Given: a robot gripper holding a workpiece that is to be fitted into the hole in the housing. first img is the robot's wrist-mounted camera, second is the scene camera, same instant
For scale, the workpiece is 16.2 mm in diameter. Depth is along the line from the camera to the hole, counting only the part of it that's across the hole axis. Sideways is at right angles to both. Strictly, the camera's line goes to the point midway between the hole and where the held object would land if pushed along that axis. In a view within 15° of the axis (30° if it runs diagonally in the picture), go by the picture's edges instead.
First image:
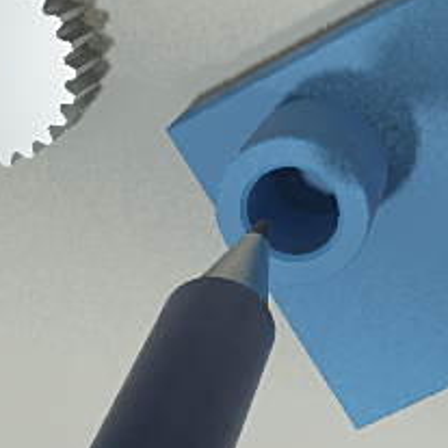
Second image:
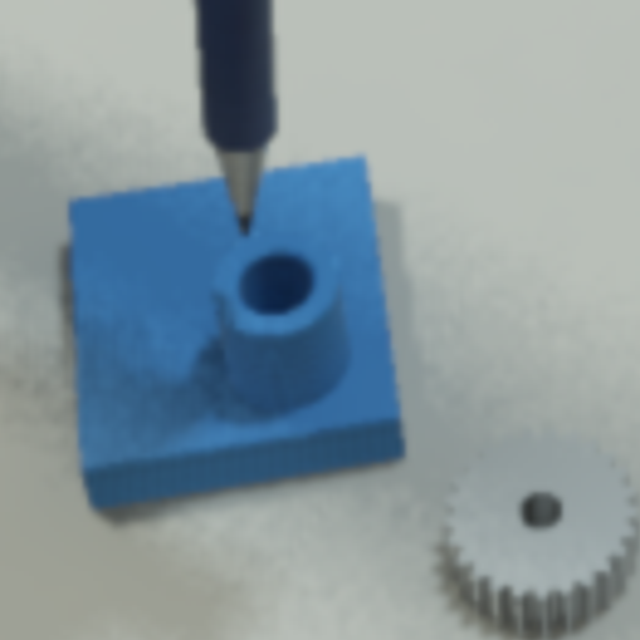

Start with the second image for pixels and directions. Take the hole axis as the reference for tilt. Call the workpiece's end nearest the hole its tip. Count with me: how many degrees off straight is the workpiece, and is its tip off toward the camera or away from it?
6.8 degrees, toward the camera.
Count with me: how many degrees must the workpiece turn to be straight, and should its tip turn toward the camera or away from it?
6.8 degrees, away from the camera.
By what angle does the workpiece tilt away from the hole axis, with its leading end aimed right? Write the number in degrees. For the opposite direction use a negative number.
-5.5
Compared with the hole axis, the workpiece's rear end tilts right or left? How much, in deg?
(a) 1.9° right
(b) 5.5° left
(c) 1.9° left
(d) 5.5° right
d
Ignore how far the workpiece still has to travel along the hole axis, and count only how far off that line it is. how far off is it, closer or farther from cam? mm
closer, 6 mm
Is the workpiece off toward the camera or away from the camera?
toward the camera
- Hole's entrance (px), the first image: [292, 213]
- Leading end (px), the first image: [264, 223]
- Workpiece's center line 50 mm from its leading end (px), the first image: [186, 400]
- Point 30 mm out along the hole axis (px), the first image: [259, 271]
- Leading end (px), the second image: [245, 233]
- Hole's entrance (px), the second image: [275, 281]
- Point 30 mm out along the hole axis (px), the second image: [260, 199]
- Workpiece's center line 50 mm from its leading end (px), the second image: [236, 62]
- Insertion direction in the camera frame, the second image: [0.01, 0.71, 0.70]
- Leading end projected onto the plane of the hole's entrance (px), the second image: [259, 306]
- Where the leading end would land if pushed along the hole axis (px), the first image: [293, 175]
